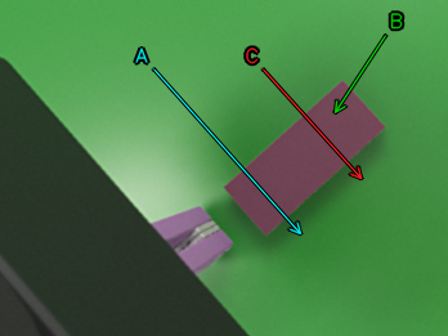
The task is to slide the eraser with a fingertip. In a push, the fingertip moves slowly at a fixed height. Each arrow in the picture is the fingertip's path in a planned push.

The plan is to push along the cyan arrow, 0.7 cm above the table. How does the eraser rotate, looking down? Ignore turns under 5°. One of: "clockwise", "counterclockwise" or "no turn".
counterclockwise
